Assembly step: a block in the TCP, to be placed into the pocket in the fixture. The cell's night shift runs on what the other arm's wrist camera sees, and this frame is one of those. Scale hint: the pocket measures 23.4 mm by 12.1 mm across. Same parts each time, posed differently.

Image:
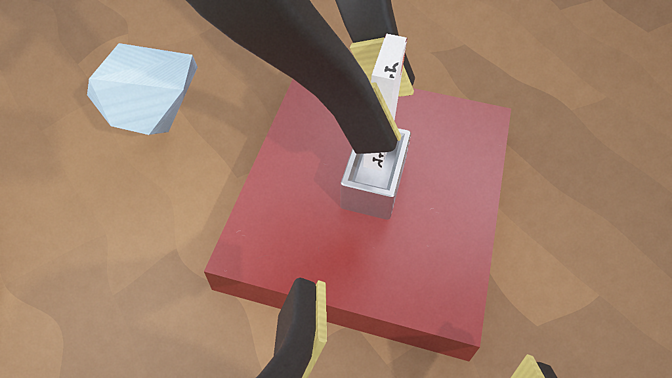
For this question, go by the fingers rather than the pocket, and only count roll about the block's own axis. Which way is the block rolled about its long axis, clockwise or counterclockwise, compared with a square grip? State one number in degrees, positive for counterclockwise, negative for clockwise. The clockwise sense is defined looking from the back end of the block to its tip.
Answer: 0
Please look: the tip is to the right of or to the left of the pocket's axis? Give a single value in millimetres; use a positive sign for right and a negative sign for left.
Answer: 0.0
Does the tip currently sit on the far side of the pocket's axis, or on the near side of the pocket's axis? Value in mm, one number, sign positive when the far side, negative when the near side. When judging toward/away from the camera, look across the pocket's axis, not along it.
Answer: 0.0
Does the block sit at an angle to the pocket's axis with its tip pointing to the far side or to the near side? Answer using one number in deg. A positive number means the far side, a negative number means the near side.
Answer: 0
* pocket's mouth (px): (377, 156)

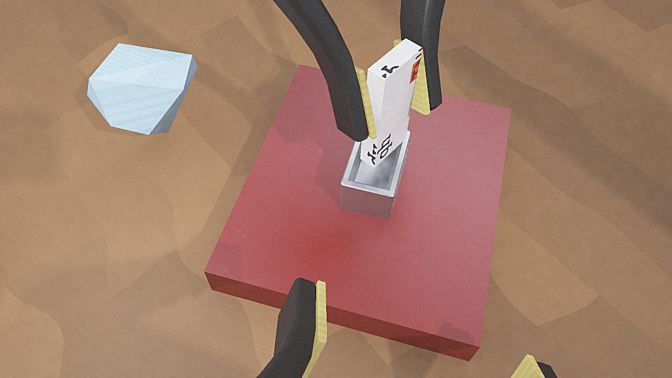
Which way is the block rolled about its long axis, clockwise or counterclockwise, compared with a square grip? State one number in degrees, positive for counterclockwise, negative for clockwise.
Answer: 19
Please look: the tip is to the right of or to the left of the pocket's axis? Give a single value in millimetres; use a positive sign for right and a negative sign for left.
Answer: 1.7
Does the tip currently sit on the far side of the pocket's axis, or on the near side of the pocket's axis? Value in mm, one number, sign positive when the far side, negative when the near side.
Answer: 3.5
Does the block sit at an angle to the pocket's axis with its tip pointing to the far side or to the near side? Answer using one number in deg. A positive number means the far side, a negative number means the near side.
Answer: 0
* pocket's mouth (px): (377, 156)

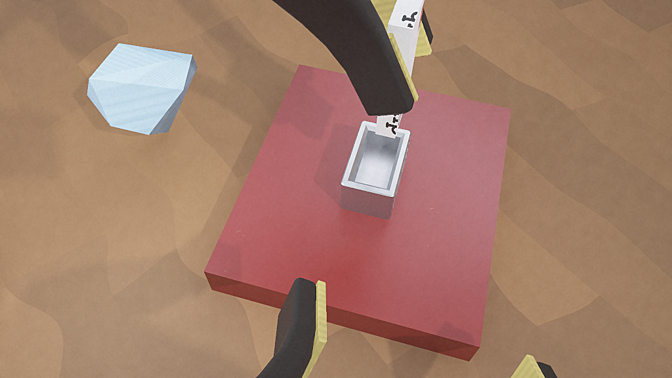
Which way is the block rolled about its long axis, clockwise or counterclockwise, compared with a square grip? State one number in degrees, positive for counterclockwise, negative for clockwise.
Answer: 0
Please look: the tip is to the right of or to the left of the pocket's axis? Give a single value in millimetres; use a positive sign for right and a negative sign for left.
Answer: 2.9
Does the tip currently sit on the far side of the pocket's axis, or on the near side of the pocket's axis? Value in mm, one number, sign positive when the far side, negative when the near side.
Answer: 1.0
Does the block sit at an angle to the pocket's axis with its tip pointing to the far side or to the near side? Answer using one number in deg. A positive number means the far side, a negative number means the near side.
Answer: 0
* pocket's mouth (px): (377, 156)

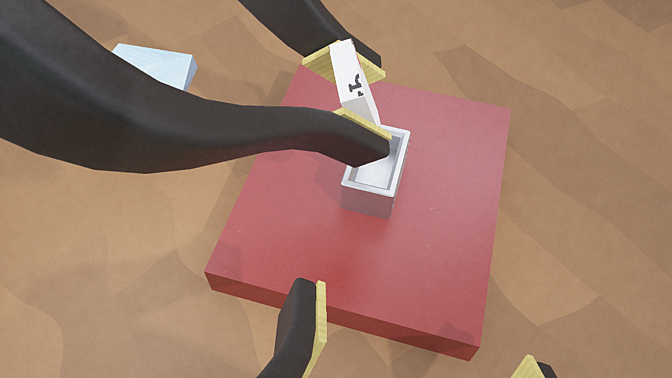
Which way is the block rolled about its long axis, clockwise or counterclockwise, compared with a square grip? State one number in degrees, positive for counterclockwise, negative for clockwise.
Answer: 7
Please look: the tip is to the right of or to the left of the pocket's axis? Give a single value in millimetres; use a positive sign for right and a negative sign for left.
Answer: -2.0
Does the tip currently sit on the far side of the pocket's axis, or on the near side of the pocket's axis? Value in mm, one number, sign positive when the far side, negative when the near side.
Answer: -2.3
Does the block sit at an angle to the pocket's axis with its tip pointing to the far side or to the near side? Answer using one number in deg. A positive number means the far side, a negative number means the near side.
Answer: 17
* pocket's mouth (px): (377, 156)

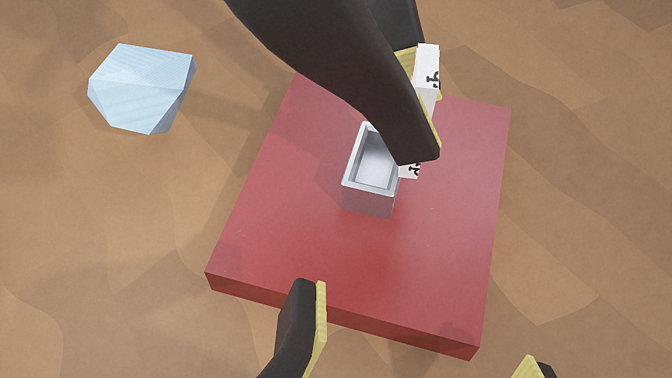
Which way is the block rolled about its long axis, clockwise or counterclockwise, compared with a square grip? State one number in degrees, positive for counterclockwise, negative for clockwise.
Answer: 0
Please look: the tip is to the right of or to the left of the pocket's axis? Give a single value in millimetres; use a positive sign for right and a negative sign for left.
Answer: 10.7
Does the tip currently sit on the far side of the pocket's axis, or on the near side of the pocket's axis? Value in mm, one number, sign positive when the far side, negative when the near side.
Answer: -0.8
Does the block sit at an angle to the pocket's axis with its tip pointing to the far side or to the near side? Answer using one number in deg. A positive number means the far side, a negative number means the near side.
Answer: 0
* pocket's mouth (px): (377, 156)

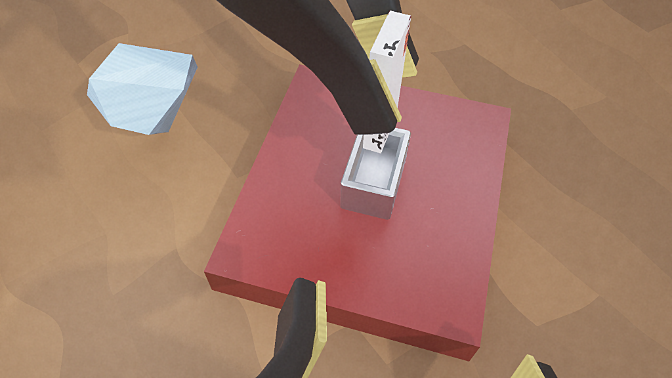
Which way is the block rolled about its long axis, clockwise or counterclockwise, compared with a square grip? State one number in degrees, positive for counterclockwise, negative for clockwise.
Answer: -2
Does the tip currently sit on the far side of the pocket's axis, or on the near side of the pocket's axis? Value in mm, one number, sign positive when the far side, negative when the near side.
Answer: 2.7
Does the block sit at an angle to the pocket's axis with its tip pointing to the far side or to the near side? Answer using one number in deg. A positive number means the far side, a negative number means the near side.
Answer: 1
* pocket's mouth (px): (377, 156)

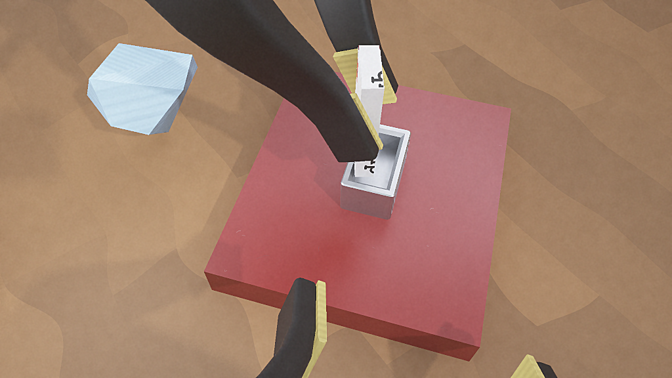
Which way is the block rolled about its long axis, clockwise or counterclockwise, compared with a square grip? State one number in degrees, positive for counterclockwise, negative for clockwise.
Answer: 17
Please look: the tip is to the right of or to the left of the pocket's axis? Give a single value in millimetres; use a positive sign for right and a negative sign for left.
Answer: -5.0
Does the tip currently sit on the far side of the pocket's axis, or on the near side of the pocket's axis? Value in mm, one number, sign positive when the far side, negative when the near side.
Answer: -0.9
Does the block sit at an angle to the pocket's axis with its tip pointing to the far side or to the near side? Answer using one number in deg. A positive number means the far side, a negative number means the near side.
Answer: 0
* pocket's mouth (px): (377, 156)

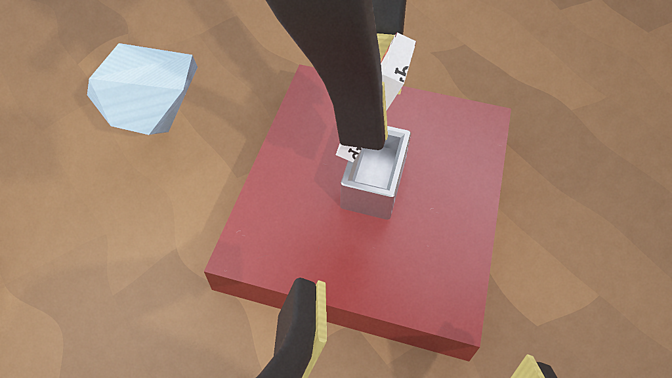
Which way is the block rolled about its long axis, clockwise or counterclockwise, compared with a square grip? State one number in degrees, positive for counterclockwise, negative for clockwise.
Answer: 0
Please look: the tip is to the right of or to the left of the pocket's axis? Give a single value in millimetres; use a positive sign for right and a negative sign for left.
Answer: -9.6
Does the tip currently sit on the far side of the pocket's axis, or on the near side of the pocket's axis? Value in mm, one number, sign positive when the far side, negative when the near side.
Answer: 1.4
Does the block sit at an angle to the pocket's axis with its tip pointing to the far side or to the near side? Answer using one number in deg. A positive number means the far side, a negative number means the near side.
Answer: 3
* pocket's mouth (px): (377, 156)
